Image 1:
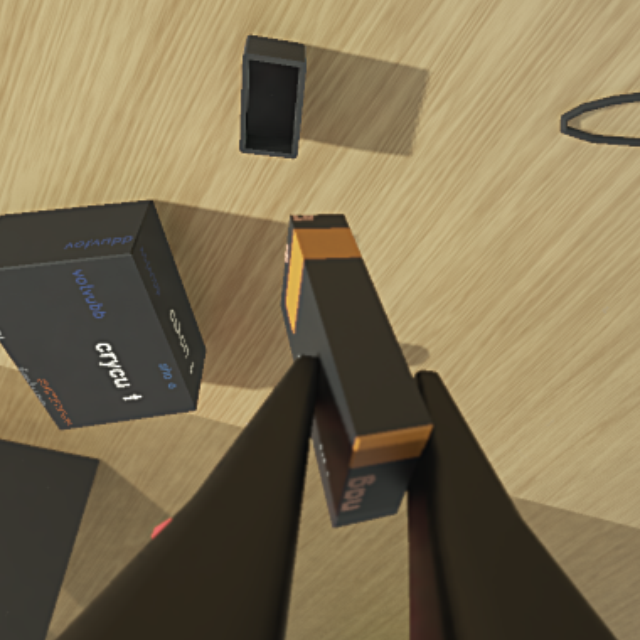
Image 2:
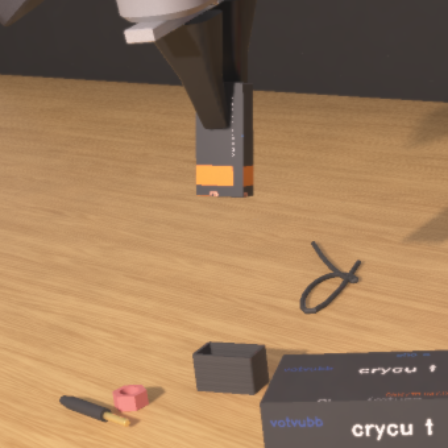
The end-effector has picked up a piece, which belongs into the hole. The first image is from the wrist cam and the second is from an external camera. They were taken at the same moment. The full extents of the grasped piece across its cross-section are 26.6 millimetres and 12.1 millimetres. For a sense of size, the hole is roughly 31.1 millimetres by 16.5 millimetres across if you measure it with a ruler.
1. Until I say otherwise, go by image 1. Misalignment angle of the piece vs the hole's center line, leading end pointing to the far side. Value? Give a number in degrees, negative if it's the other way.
-3
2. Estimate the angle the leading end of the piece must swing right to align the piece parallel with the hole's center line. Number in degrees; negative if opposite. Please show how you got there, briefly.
Leading end at [310, 260]
50 mm back along its center line: [368, 444]
If it were straight, that would be at [319, 443]
The difference has a component of 50.8 px right
At about 6.0 px/mm, that's 50.8 / 6.0 = 8.5 mm
Its back end leans asin(8.5 / 50) = 10° that way, so its leading end points left
Answer: 10
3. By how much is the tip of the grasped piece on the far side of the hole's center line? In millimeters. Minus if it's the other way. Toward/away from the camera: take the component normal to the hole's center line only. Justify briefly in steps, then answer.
Image 1: leading end at [310, 260], hole at [271, 109]
Image 2: leading end at [225, 196], hole at [228, 349]
Let g be the gap along the axis, d the offset away from image 1's camera, and s the offset to the right in image 1
s ≈ 10.9 mm
In image 1 it looks 32.7 mm out along the axis: 0.37 g + 0.92 d - 0.07 s = 32.7
In image 2 it looks 78.8 mm out along the axis: 0.94 g - 0.14 d + 0.31 s = 78.8
Solving: g = 80.8 mm, d = 3.9 mm
Answer: 3.9
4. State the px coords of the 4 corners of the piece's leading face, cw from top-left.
[289, 213], [343, 213], [328, 300], [280, 304]
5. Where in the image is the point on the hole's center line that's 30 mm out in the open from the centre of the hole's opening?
[269, 148]
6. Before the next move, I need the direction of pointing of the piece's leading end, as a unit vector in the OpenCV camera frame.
[-0.32, -0.64, 0.70]
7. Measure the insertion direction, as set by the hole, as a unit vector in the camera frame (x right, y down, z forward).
[-0.16, -0.61, 0.78]
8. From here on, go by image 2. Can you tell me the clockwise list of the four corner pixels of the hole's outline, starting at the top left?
[195, 353], [209, 342], [261, 345], [248, 356]
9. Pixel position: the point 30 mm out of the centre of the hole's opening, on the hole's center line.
[222, 296]
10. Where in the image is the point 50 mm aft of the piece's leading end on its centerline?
[224, 96]
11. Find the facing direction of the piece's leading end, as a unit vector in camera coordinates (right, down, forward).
[-0.01, 0.98, 0.21]
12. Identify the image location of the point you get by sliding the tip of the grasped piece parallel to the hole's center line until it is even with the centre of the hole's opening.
[242, 342]
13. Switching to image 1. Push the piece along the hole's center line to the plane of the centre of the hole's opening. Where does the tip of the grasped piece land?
[304, 121]
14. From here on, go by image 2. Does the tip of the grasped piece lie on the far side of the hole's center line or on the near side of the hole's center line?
far side
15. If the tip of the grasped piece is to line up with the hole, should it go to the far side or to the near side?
near side
